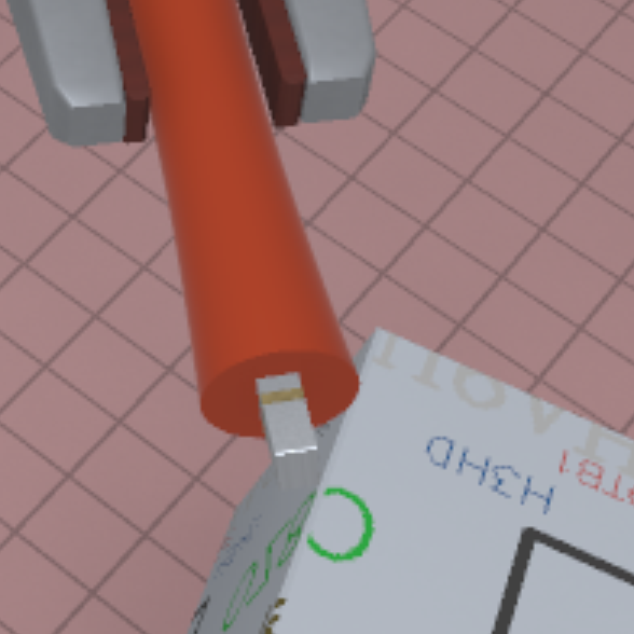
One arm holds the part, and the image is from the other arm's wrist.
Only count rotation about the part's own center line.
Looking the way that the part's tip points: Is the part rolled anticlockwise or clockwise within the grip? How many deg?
9 deg clockwise
